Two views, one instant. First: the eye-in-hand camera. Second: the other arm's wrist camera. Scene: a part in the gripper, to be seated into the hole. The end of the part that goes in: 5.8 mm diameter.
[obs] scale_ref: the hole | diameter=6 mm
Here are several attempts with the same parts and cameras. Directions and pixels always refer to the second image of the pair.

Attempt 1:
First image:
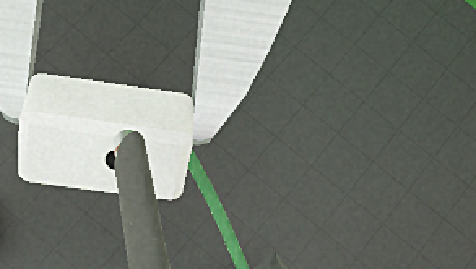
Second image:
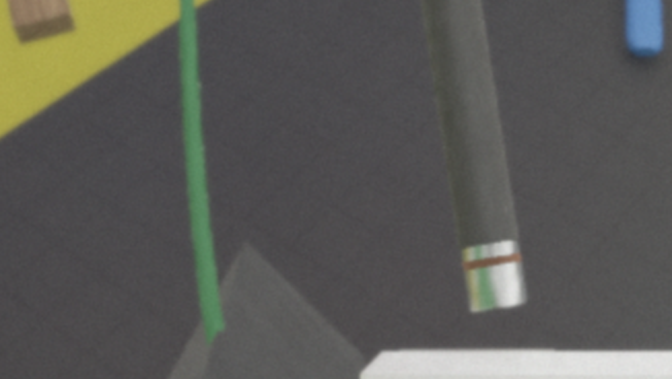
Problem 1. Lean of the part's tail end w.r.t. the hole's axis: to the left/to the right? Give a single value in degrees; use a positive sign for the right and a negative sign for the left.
-10

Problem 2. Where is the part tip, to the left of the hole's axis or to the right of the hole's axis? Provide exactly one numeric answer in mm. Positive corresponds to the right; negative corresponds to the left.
-1.6
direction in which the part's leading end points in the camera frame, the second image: [0.16, 0.98, -0.12]

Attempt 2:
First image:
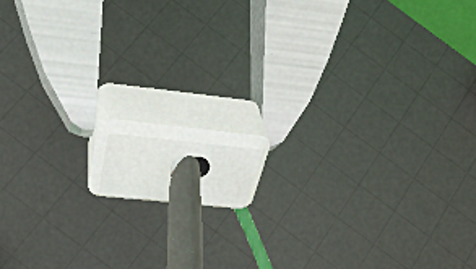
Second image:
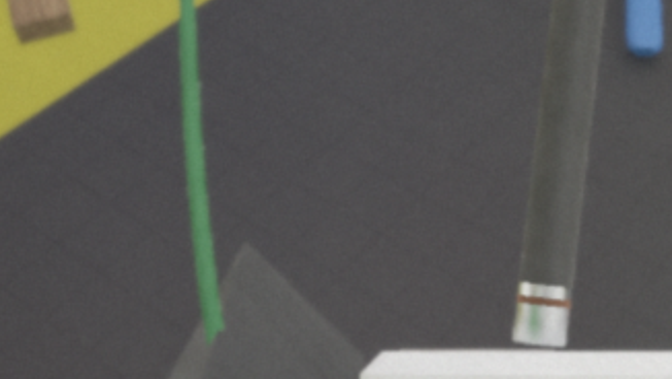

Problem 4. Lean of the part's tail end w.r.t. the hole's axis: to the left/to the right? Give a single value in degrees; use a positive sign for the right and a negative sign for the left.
6

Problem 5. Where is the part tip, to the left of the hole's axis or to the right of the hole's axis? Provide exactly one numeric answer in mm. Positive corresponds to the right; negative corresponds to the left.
2.7
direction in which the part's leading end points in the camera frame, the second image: [-0.12, 0.98, -0.14]

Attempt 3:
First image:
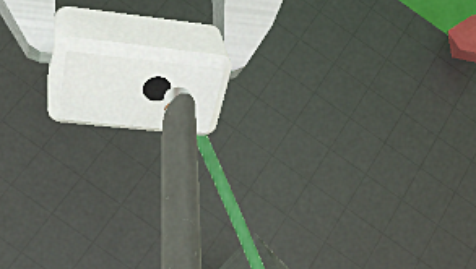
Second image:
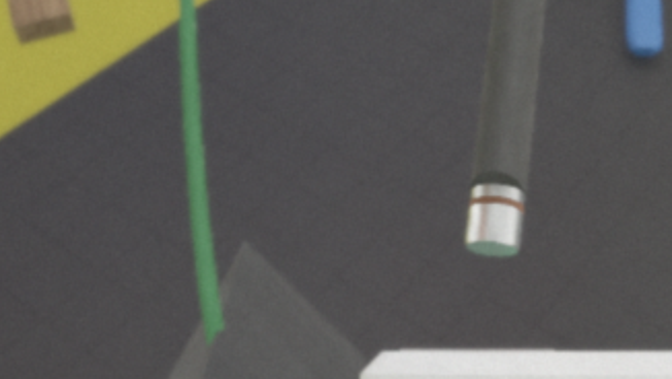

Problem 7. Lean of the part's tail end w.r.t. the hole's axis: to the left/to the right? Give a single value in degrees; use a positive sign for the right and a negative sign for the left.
5

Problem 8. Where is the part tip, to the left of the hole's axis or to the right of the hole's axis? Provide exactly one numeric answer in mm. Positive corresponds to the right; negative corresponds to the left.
-2.5
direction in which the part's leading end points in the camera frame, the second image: [-0.08, 0.92, -0.39]

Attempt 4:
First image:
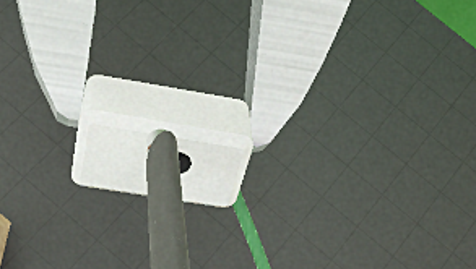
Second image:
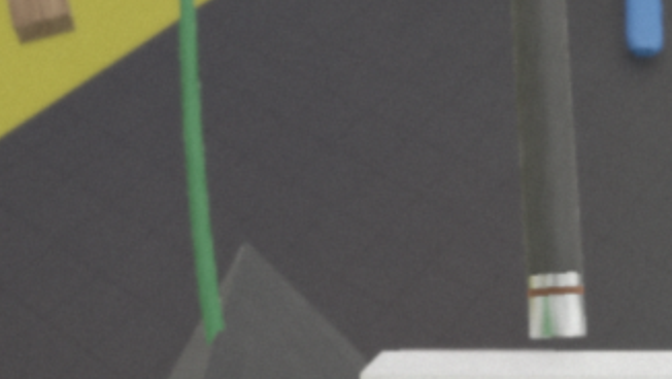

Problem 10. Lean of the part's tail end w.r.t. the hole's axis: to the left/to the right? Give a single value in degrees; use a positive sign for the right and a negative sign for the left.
-4

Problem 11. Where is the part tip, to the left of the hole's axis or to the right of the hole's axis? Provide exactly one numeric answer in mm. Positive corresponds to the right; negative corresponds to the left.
4.7
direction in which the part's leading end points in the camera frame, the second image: [0.06, 0.98, -0.20]

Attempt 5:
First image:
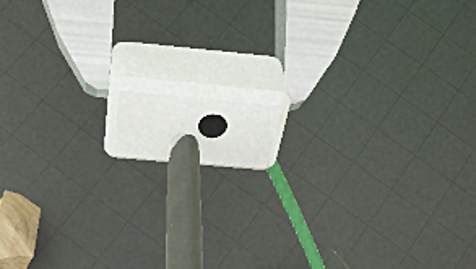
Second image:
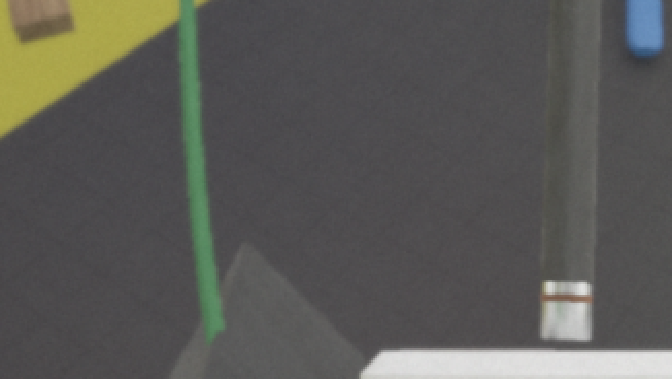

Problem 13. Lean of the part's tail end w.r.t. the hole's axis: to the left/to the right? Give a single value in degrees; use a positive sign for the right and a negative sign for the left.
2

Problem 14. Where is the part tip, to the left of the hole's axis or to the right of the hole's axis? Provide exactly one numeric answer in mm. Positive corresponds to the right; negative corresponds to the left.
5.8
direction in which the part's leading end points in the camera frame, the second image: [-0.03, 0.98, -0.19]

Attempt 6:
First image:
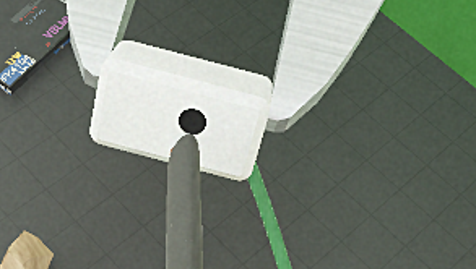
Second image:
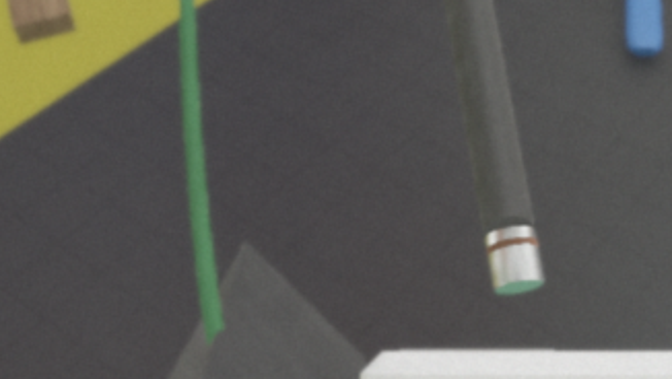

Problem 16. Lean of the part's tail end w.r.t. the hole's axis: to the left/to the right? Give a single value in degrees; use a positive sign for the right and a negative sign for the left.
-11

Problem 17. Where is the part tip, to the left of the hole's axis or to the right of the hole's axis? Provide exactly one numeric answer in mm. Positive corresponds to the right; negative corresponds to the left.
0.5
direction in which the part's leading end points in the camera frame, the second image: [0.19, 0.91, -0.36]
